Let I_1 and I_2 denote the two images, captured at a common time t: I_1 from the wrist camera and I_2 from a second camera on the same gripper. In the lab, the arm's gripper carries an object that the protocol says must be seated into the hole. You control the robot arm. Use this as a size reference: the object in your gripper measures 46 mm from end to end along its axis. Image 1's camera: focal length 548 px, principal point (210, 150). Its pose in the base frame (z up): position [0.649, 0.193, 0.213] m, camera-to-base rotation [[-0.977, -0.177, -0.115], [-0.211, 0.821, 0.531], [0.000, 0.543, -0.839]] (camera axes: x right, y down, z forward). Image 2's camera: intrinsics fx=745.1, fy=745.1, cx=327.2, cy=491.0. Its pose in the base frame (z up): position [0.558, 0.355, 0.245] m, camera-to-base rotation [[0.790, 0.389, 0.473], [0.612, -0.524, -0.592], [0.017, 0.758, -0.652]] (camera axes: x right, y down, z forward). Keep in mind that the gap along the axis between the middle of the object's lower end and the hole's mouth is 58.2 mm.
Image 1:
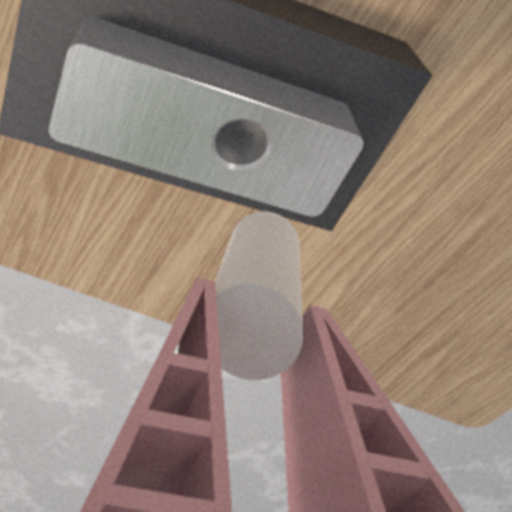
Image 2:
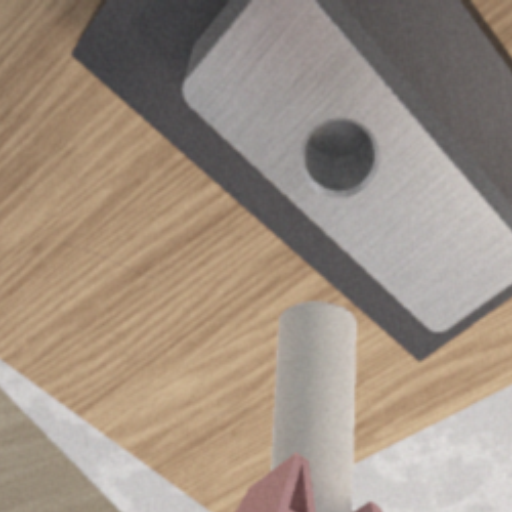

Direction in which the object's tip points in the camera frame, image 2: [0.03, -0.97, 0.26]
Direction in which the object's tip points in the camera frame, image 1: [0.14, -0.14, 0.98]
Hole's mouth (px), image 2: (339, 159)
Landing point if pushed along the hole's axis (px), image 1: (250, 122)

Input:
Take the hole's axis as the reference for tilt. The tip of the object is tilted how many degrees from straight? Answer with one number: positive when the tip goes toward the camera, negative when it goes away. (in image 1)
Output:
-25°

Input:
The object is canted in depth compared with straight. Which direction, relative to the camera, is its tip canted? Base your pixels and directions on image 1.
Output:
Away from the camera
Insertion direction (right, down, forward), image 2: [-0.02, -0.76, 0.65]
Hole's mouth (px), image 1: (241, 145)
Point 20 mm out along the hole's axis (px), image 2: (341, 198)
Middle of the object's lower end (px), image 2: (317, 318)
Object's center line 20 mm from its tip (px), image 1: (260, 273)

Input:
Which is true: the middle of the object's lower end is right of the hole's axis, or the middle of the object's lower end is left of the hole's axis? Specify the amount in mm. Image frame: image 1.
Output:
3.7 mm right

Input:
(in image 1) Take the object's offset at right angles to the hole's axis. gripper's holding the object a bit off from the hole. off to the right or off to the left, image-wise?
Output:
to the right
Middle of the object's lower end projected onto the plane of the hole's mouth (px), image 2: (315, 184)
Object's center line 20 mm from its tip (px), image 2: (314, 407)
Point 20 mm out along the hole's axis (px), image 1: (244, 179)
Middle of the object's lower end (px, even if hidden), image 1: (264, 243)

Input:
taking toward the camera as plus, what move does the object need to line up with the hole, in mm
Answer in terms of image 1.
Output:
-8.3 mm

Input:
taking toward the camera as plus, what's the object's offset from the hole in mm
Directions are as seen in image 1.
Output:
+8.3 mm

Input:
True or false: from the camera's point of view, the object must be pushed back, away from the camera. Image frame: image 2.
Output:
False

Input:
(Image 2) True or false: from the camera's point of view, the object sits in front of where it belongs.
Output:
False

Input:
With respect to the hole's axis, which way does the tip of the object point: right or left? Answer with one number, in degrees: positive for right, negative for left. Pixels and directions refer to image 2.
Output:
4
